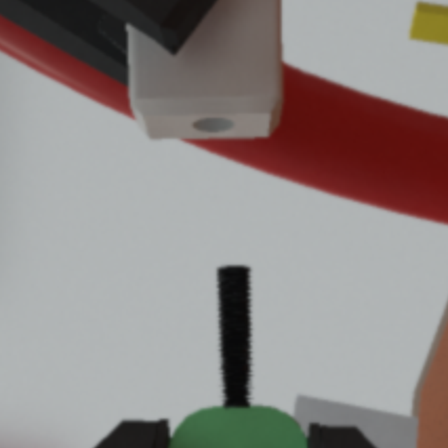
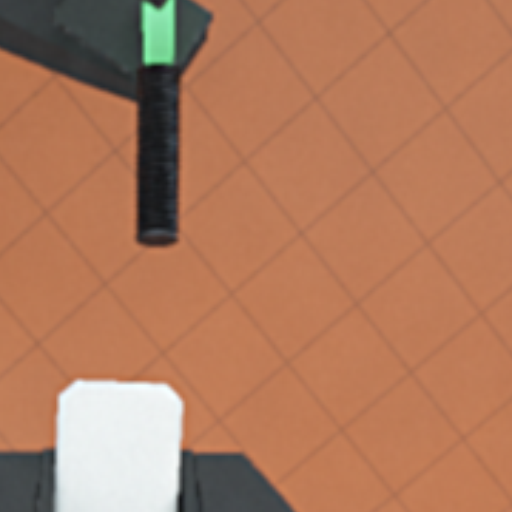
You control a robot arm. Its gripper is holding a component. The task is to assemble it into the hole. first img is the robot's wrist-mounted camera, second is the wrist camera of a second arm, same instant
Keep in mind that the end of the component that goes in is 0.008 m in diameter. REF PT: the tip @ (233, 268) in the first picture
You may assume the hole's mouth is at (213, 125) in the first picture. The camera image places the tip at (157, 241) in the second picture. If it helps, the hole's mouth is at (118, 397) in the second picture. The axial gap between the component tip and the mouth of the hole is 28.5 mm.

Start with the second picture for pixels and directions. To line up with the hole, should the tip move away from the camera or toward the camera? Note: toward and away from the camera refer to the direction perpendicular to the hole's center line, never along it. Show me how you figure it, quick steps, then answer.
The second picture: tip at (157, 241), hole at (118, 397)
The first picture: tip at (233, 268), hole at (213, 125)
Let g be the gap along the axis, d the offset away from the second picture's camera, and s the offset to the right in the second picture
s ≈ 5.3 mm
In the second picture it looks 27.6 mm out along the axis: 0.99 g - 0.16 d = 27.6
In the first picture it looks 3.9 mm across the axis (right is positive): 1.0 d + 0.06 s = 3.9
Solving: g = 28.5 mm, d = 3.6 mm
Answer: toward
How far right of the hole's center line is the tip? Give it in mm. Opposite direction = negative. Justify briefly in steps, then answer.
Tip at (157, 241), hole at (118, 397)
Gap along the axis ≈ 28.5 mm
Pushed straight in, it lands at (148, 402)
Its miss has a component of 30.3 px right
Scale that way ≈ 5.75 px/mm
Offset = 30.3 / 5.75 = 5.3 mm
Answer: 5.3
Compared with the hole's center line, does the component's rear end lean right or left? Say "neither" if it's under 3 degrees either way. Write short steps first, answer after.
Tip at (157, 241)
30 mm back along its center line: (158, 73)
If it were straight, that would be at (166, 72)
The difference has a component of 7.2 px left
At about 5.66 px/mm, that's 7.2 / 5.66 = 1.3 mm
Its rear end leans asin(1.3 / 30) = 2° that way, so its tip points right
Answer: neither
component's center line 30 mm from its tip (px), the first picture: (237, 404)
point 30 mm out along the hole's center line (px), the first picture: (216, 271)
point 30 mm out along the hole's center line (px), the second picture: (127, 224)
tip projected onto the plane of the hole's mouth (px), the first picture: (231, 132)
